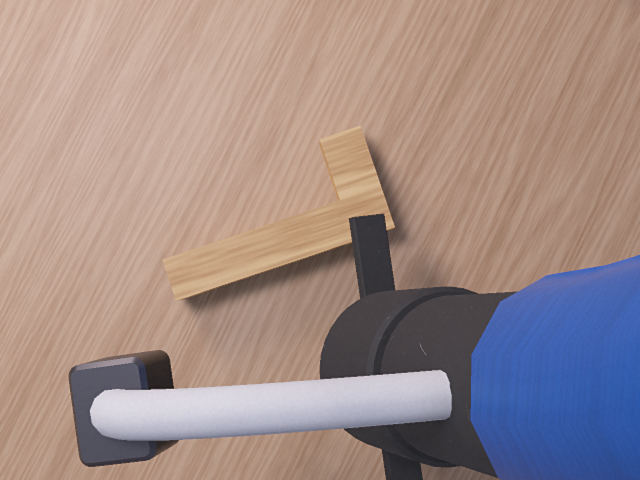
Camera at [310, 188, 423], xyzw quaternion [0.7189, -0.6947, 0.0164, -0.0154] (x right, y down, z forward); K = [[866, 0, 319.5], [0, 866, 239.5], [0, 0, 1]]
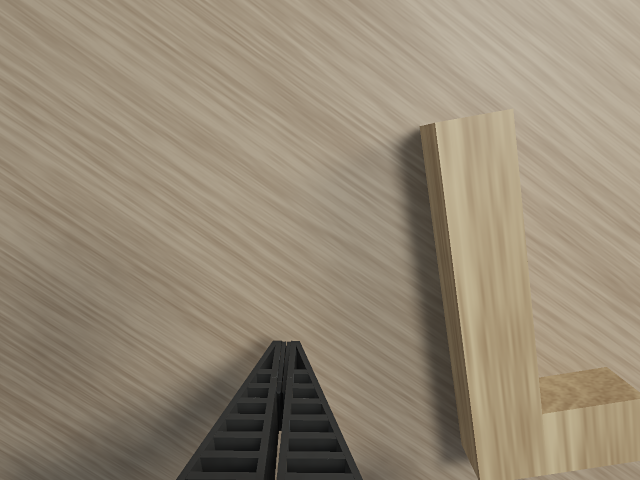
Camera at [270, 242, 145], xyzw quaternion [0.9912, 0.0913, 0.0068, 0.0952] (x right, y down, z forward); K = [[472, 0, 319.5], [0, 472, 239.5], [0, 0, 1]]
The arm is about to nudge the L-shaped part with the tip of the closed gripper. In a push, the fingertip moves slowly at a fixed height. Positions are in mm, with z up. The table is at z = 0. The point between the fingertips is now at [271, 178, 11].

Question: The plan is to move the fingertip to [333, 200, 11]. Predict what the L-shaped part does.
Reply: It slides along with almost no turn.

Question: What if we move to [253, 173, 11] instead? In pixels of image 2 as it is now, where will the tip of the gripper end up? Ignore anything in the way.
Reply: [223, 364]

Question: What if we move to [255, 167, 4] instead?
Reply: [234, 371]

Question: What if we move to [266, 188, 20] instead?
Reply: [270, 335]
